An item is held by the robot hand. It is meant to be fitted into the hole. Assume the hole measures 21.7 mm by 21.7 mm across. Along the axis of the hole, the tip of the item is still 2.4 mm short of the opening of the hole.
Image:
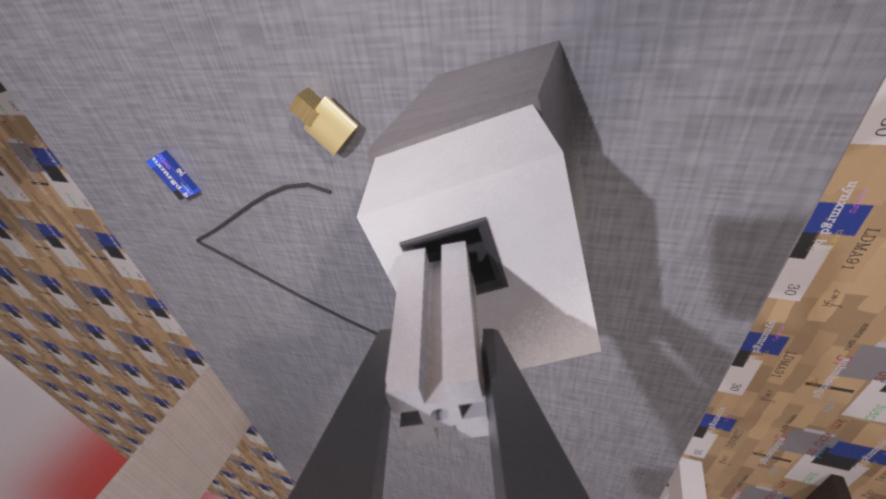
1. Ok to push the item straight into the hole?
Not yet. Twist the item 7.2 deg anticlockwise, as seen from its tail end. Move the item 0.0052 m to the right. Then slide it straight in.
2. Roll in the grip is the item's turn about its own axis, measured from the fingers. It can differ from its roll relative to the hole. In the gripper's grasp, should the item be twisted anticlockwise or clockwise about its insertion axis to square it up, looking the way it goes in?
Clockwise
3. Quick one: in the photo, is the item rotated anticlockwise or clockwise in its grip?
It's rotated anticlockwise in its grip.
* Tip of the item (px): [439, 272]
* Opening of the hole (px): [455, 266]
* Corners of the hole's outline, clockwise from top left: [412, 249], [478, 230], [496, 282], [435, 299]
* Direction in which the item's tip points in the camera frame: [0.00, -0.57, 0.82]
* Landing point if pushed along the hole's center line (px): [439, 267]
